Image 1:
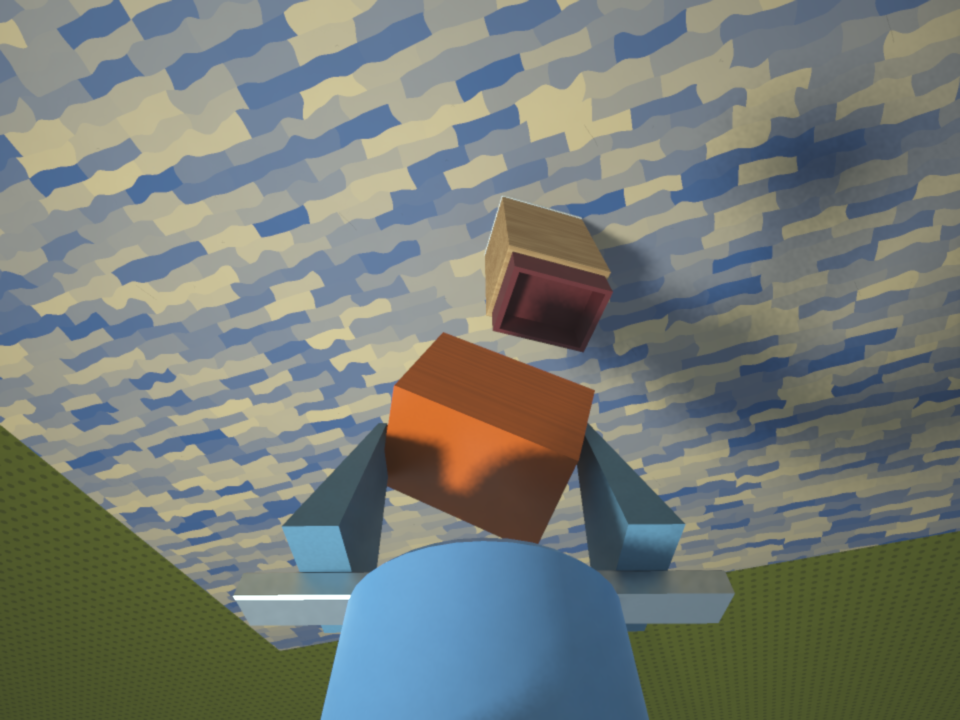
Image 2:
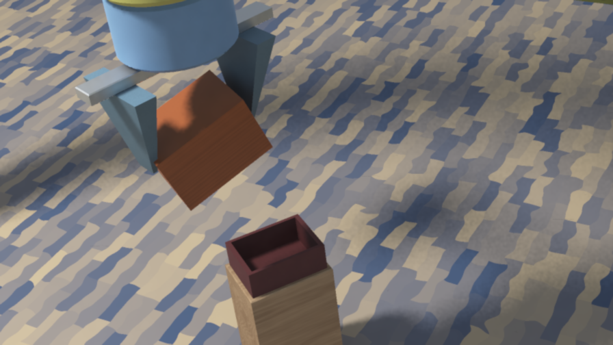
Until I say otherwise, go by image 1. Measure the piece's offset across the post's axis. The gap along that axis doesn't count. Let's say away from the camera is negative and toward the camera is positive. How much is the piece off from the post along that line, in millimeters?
+6.6 mm
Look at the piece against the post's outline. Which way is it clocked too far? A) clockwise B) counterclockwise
B
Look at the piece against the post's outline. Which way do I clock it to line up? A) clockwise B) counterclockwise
A
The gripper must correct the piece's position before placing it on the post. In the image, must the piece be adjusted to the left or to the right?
To the right
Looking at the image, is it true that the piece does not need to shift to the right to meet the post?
No
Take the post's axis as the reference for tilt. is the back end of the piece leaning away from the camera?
no
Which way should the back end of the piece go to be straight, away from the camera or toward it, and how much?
Away from the camera, 8 degrees.
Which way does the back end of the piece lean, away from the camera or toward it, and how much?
Toward the camera, 8 degrees.
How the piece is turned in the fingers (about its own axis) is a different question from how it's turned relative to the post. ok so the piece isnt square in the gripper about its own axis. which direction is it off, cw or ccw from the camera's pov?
cw
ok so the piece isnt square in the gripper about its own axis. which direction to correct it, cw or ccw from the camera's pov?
ccw
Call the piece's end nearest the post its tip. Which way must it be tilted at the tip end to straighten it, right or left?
left
